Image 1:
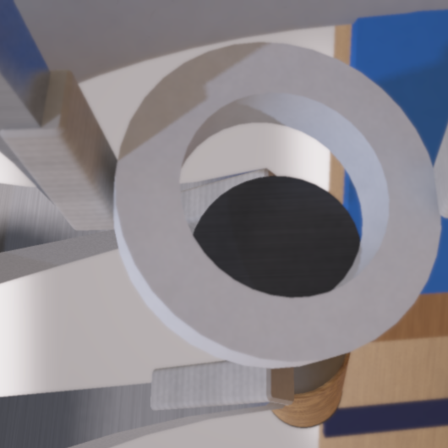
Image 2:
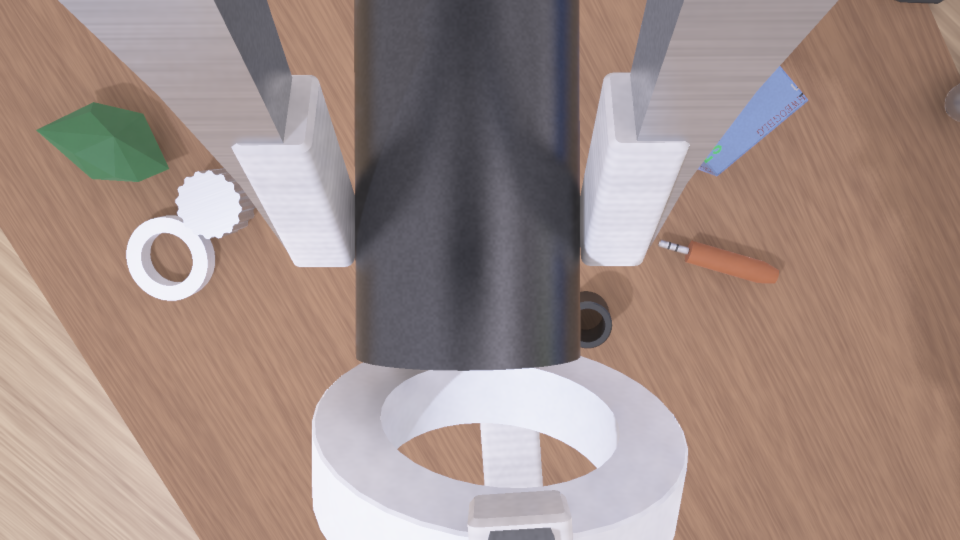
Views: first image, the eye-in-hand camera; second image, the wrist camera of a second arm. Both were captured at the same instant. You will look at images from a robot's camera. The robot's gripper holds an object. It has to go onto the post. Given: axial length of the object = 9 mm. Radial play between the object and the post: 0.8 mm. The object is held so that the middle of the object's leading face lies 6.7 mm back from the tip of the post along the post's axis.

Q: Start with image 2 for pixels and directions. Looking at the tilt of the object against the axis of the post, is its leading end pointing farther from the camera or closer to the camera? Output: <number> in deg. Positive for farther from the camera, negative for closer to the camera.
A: -19
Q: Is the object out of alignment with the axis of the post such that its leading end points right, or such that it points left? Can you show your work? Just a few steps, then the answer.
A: Leading end at [500, 416]
10 mm back along its center line: [493, 493]
If it were straight, that would be at [500, 507]
The difference has a component of 6.5 px left
At about 8.94 px/mm, that's 6.5 / 8.94 = 0.7 mm
Its back end leans asin(0.7 / 10) = 4° that way, so its leading end points right
=> right
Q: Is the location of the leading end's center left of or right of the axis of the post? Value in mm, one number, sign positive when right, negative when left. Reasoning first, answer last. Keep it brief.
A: Leading end at [500, 416], post at [468, 355]
Gap along the axis ≈ 6.7 mm
Pushed straight on, it lands at [499, 354]
Its miss has a component of 31.5 px right
Scale that way ≈ 9.13 px/mm
Offset = 31.5 / 9.13 = 3.5 mm
=> 3.5
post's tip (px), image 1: [274, 254]
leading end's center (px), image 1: [270, 212]
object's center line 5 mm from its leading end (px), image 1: [280, 200]
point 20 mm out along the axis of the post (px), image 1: [261, 195]
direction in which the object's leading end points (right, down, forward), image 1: [-0.26, 0.29, 0.92]
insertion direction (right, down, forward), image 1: [0.06, 0.36, 0.93]
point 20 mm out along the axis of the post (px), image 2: [469, 537]
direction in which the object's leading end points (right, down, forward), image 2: [0.07, -0.94, -0.33]
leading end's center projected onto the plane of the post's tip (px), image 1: [274, 231]
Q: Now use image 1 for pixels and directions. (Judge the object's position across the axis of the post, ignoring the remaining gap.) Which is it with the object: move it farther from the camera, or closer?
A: Move it closer to the camera, 3.4 mm.
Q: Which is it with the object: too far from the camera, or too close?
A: Too far from the camera, 3.4 mm.
